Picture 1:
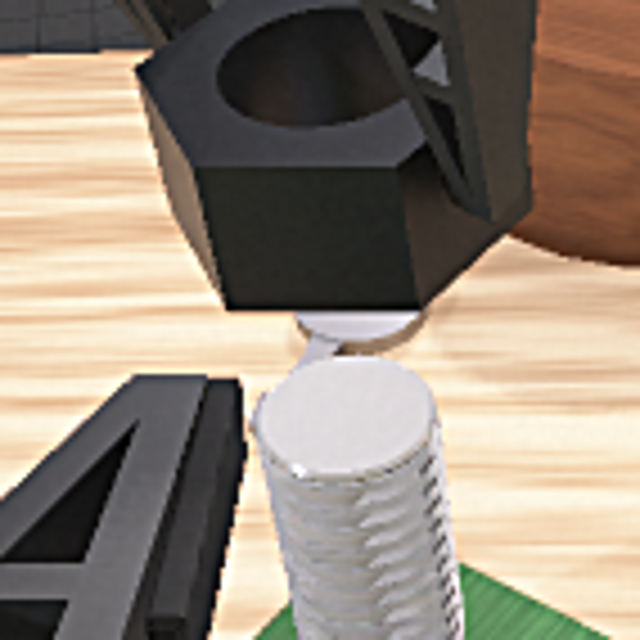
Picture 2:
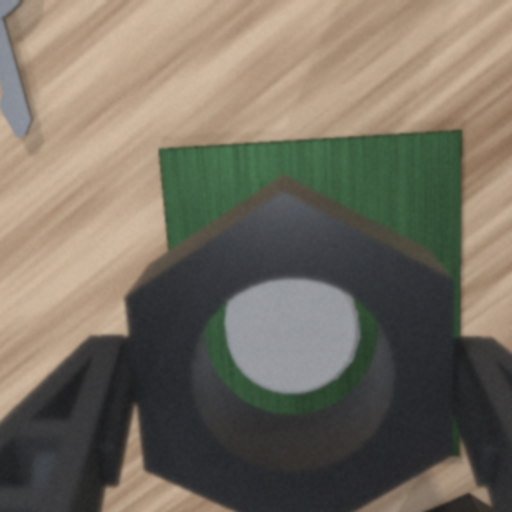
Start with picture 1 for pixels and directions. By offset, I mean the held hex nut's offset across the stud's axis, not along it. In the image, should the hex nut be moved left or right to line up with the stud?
Left

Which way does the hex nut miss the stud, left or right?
right

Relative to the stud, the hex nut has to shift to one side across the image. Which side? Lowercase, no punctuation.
left

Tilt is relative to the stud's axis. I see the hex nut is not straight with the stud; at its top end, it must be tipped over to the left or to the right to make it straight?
It must be tipped to the right.

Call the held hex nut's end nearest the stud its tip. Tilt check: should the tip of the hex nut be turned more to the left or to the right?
left

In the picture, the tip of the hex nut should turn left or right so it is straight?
left

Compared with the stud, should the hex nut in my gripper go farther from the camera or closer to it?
It should go closer to the camera.

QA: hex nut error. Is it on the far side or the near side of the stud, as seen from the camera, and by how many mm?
Far side, 5.7 mm

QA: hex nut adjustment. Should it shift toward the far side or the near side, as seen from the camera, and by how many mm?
Near side, 5.7 mm
